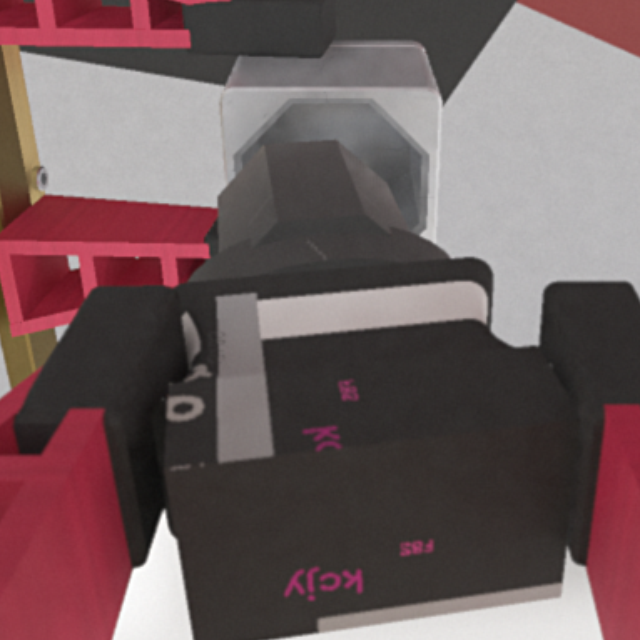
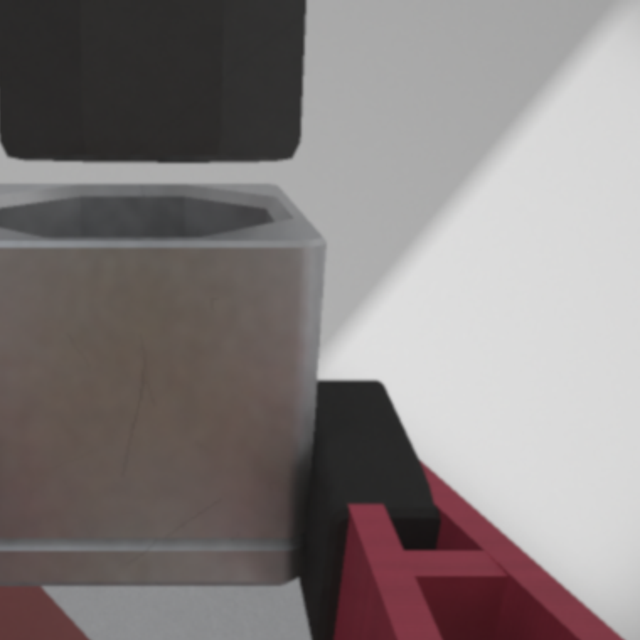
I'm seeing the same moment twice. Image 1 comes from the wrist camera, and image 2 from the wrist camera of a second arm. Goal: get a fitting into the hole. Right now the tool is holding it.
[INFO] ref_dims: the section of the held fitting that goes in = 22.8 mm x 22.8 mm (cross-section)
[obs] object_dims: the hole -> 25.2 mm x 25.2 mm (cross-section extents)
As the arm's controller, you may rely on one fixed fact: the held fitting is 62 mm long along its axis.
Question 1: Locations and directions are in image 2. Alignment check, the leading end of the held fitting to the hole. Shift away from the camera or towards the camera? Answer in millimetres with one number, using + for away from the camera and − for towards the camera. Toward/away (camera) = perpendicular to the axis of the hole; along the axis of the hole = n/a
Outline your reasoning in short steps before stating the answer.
Image 2: tip at (149, 159), hole at (128, 206)
Image 1: tip at (304, 217), hole at (332, 192)
Let g be the gap along the axis, d the offset away from image 2's camera, and s the offset to the right in image 2
s ≈ 1.8 mm
In image 2 it looks 3.7 mm out along the axis: 0.99 g + 0.16 d = 3.7
In image 1 it looks -3.8 mm across the axis (right is positive): 1.0 d + 0.07 s = -3.8
Solving: g = 4.4 mm, d = -3.9 mm
Answer: 3.9
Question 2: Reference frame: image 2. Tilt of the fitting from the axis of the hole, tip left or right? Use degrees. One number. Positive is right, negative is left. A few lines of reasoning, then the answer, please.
Tip at (149, 159)
10 mm back along its center line: (149, 27)
If it were straight, that would be at (149, 25)
The difference has a component of 1.1 px right
At about 12.9 px/mm, that's 1.1 / 12.9 = 0.1 mm
Its back end leans asin(0.1 / 10) = 1° that way, so its tip points left
Answer: -1
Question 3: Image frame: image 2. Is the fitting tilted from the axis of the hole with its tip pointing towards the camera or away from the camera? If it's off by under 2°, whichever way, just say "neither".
towards
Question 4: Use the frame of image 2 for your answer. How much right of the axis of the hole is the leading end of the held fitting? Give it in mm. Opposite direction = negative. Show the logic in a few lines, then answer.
Tip at (149, 159), hole at (128, 206)
Gap along the axis ≈ 4.4 mm
Pushed straight in, it lands at (149, 214)
Its miss has a component of 21.7 px right
Scale that way ≈ 11.8 px/mm
Offset = 21.7 / 11.8 = 1.8 mm
Answer: 1.8
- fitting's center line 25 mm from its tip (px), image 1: (325, 305)
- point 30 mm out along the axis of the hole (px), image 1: (328, 293)
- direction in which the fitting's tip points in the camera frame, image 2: [-0.01, 0.97, 0.24]
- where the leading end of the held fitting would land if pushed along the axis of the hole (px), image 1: (305, 205)
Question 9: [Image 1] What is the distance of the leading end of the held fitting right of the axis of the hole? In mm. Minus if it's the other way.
-3.7
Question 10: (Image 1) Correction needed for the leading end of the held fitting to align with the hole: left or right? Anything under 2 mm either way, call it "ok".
right
